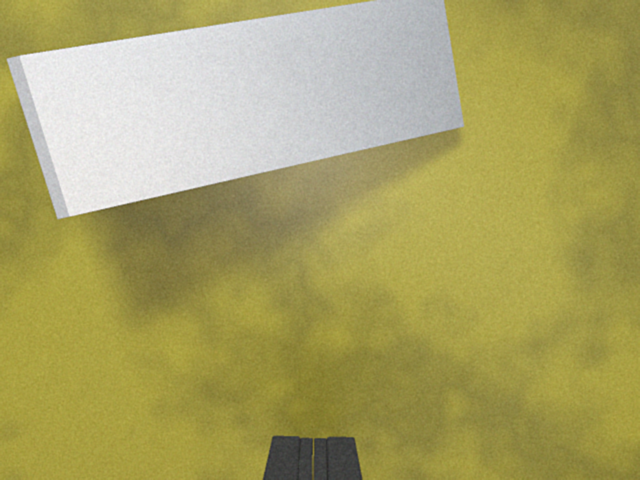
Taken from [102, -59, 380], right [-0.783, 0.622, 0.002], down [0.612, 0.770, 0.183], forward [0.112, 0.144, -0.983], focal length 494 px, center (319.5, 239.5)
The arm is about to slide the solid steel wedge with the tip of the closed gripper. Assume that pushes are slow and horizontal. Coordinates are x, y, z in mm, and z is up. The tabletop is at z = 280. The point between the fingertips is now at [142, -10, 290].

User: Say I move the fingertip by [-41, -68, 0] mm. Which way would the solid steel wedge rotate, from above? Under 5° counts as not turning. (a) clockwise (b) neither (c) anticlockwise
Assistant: c

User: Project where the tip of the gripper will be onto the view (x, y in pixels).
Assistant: [252, 54]

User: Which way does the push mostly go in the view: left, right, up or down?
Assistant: up

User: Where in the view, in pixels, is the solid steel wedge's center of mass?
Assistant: [217, 110]
